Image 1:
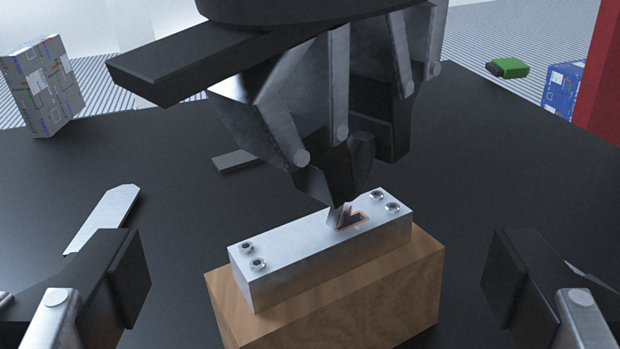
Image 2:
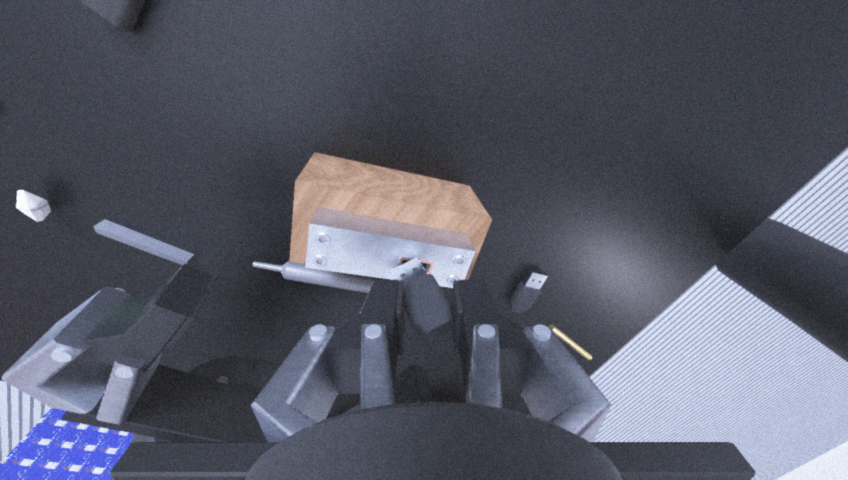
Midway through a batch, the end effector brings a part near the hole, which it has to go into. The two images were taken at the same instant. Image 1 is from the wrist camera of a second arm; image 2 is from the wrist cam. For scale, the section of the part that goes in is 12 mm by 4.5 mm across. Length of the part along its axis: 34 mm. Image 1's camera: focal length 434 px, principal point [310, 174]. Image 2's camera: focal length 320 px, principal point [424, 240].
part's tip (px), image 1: [337, 221]
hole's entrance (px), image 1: [349, 221]
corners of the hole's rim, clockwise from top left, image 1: [331, 223], [359, 212], [366, 218], [338, 230]
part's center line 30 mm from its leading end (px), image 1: [360, 146]
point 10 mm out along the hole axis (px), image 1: [348, 198]
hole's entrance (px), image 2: [415, 266]
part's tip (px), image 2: [405, 266]
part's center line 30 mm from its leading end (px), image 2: [435, 321]
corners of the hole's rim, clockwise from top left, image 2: [402, 259], [431, 263], [428, 273], [400, 268]
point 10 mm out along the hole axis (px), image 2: [417, 280]
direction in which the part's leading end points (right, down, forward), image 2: [-0.39, -0.57, 0.72]
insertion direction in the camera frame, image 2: [-0.11, -0.50, 0.86]
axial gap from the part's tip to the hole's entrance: 2 mm
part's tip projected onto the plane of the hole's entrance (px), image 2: [404, 264]
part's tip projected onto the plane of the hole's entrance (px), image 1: [338, 225]
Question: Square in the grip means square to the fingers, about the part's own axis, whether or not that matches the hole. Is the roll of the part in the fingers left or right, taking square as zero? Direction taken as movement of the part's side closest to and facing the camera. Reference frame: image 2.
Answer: left
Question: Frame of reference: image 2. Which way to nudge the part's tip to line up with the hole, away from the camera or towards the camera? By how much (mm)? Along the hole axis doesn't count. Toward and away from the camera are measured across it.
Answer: away, 2 mm
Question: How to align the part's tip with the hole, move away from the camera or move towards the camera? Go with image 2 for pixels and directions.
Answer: away
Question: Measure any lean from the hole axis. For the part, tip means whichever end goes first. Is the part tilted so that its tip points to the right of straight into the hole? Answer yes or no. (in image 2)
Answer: no
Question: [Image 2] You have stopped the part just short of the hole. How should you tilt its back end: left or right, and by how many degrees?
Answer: Left, 16°
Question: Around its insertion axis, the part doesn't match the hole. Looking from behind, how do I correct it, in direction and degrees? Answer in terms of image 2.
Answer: Clockwise by 31°
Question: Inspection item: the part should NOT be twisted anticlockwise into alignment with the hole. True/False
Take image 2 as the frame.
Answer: True
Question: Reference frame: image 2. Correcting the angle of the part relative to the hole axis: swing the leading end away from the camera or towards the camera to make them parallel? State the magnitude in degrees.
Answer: away, 9°
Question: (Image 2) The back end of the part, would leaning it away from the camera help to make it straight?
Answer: No
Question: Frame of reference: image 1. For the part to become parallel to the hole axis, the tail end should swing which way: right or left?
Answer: left
